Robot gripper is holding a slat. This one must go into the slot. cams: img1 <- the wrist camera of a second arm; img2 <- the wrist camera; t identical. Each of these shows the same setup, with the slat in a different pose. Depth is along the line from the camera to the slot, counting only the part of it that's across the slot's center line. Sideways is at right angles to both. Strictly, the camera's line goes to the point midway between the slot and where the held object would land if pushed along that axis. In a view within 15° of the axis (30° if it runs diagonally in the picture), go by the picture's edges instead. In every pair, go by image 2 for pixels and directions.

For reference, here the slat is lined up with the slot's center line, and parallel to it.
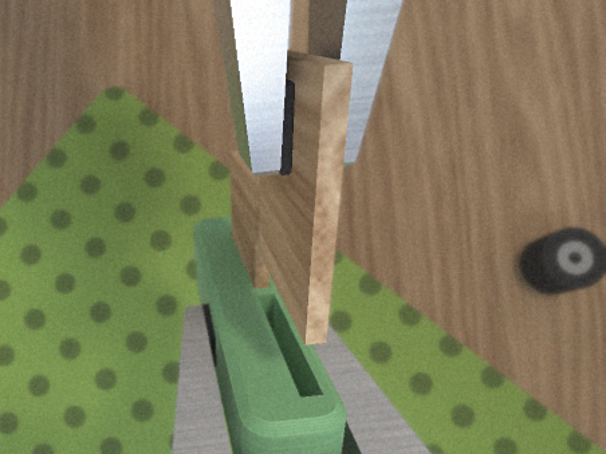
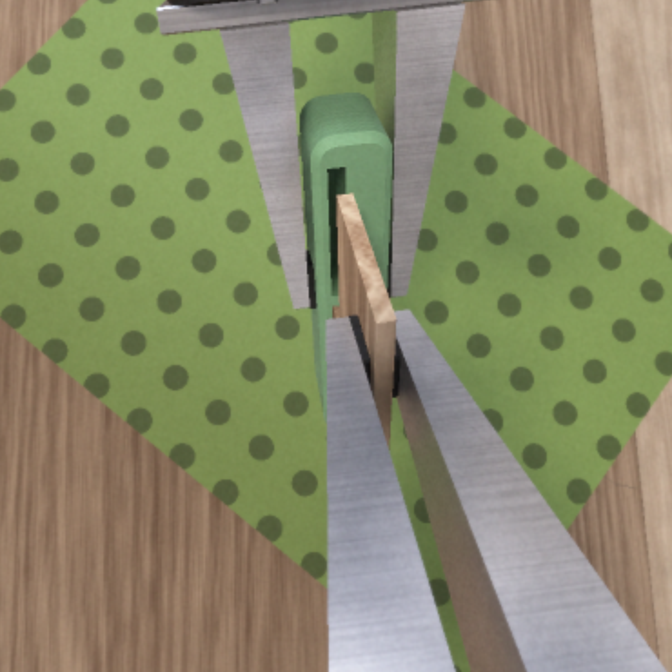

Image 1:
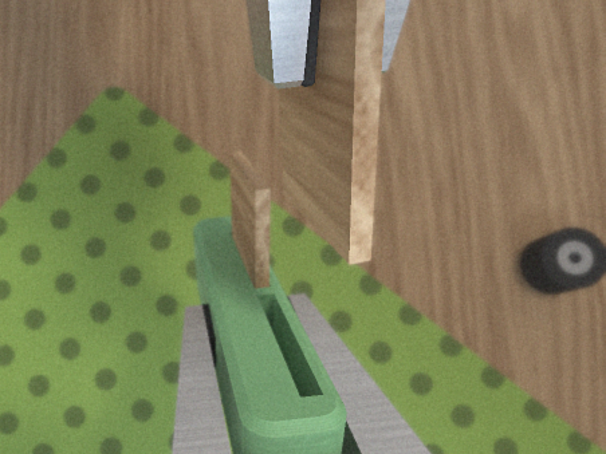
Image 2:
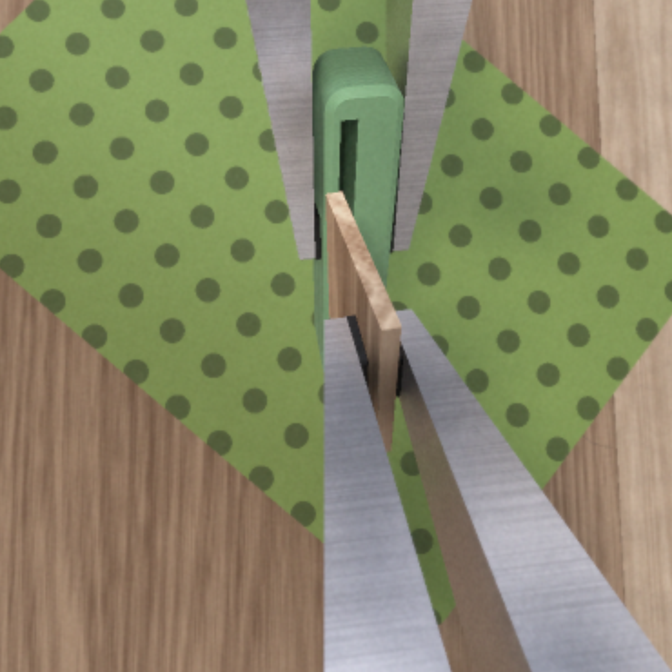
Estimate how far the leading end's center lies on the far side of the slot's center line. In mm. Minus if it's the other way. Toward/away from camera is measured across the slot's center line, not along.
+2

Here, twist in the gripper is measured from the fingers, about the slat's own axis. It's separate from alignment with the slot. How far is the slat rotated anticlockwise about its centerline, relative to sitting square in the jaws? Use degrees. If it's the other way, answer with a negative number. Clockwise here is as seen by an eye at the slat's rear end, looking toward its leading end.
0

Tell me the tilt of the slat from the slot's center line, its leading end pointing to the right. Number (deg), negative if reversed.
-4
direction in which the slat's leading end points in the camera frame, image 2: [-0.18, -0.69, 0.70]

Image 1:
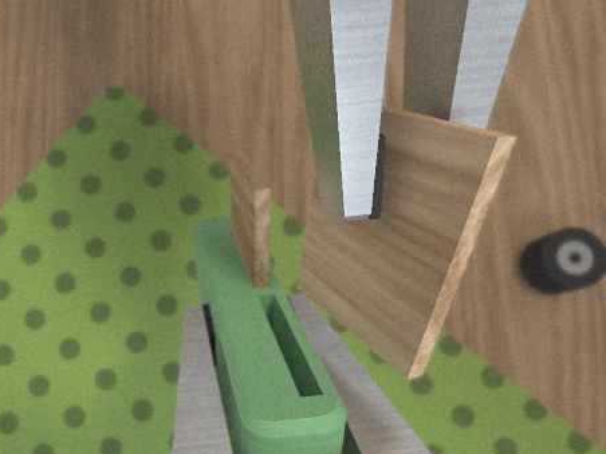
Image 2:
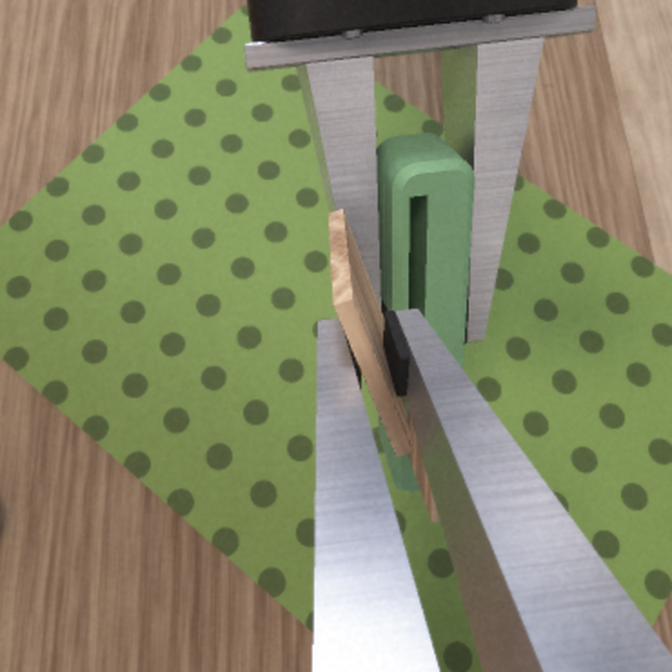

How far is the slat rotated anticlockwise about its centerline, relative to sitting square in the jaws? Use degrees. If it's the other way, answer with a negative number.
+17

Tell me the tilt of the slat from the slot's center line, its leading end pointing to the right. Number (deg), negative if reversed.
+6
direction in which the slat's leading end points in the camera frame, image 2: [0.04, -0.52, 0.85]
